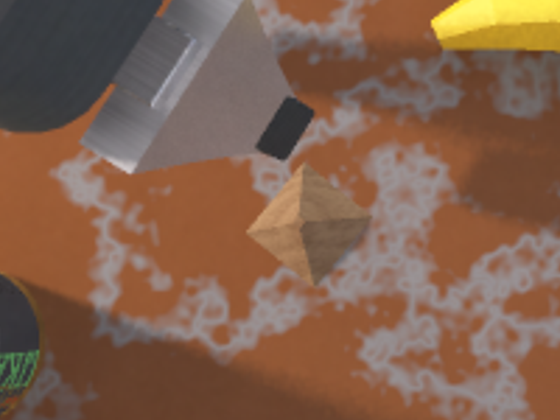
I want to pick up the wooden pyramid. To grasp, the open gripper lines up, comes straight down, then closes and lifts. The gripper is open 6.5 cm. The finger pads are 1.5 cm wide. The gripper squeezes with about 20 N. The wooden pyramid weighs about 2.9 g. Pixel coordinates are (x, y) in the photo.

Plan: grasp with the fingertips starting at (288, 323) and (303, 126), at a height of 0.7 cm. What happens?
It slips out of the fingers as they lift.
